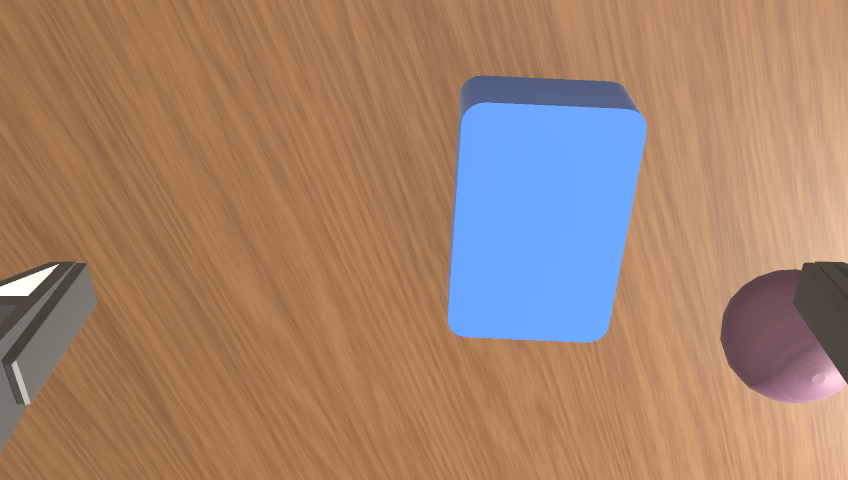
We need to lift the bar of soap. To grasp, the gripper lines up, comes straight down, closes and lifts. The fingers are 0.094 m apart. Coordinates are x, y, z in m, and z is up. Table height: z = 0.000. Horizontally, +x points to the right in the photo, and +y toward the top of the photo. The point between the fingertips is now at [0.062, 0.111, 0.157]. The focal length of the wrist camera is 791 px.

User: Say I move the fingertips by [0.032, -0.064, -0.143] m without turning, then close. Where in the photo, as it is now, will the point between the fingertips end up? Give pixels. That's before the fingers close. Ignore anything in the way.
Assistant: [537, 213]

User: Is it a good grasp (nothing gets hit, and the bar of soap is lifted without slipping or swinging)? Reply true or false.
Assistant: true

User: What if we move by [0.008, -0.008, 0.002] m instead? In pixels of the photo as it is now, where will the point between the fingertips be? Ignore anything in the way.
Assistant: [497, 337]
